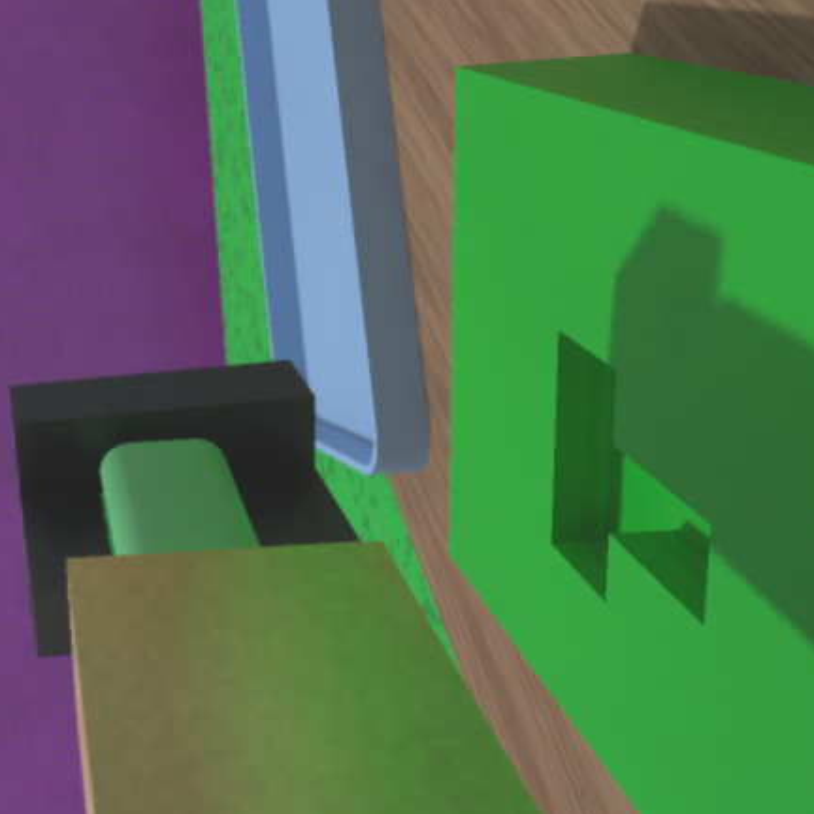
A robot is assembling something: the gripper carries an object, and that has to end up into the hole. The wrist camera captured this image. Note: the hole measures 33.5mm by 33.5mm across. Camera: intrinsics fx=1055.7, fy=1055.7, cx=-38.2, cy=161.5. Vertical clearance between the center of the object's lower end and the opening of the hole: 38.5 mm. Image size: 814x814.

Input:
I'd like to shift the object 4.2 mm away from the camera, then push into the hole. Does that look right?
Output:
Not yet. Turn the object 4° counterclockwise, as seen from its tail end. Then make that move, and push it straight in.
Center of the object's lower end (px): [327, 517]
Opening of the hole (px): [621, 499]
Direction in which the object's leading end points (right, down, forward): [1.00, -0.10, -0.01]
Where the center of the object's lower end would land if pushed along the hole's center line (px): [639, 499]
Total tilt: 2°
